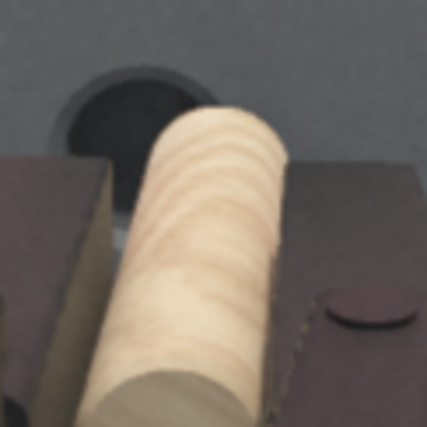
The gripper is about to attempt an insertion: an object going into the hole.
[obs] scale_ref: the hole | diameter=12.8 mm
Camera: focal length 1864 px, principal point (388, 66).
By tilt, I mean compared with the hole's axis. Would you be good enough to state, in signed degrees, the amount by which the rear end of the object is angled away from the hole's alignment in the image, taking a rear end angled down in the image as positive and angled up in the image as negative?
+7°
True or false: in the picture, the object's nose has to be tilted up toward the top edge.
False
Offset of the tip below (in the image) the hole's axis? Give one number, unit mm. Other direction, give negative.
0.5
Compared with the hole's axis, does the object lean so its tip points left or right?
Right
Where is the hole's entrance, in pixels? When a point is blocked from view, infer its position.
(143, 159)
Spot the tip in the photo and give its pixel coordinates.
(219, 171)
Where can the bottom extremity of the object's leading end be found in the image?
(221, 229)
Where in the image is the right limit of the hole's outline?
(222, 157)
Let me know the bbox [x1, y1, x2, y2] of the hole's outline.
[63, 81, 222, 235]
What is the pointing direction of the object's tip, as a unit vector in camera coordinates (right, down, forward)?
[-0.03, -0.28, 0.96]
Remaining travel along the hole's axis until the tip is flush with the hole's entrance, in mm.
Can't tell exactly when looking along the axis: probably 0 to 10 mm. A look from the side would help.
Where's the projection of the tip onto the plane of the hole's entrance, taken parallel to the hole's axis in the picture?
(218, 163)
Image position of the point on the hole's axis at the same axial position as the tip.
(142, 166)
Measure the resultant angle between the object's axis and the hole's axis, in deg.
9°
